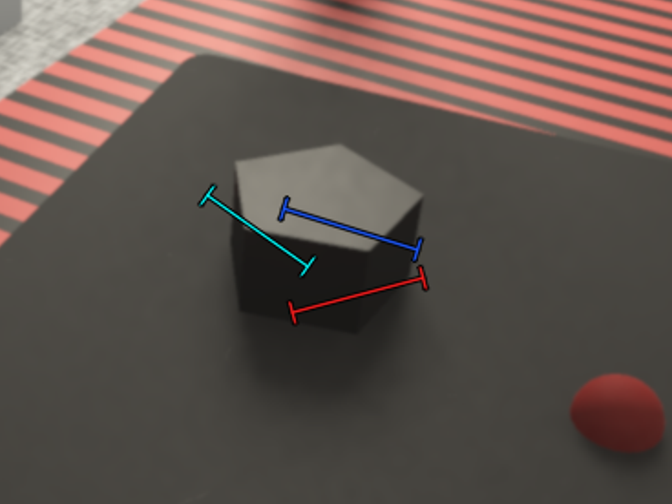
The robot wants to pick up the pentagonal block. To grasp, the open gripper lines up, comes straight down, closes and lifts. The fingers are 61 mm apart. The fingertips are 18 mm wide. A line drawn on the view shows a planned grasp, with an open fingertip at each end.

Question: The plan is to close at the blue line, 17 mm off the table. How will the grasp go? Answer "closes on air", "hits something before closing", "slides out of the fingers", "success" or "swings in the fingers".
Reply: hits something before closing
